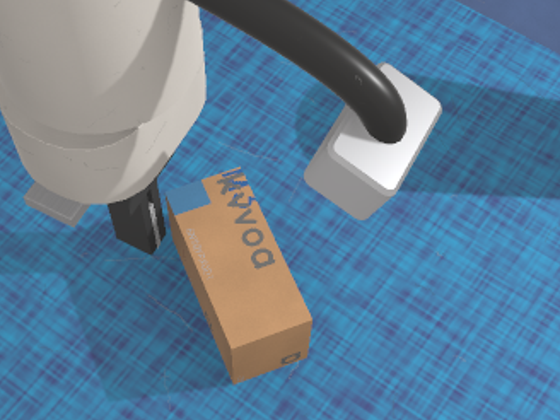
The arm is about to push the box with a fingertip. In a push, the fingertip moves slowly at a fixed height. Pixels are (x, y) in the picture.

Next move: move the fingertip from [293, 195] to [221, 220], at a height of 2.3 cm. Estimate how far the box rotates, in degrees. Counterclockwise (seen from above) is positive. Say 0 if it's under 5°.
25
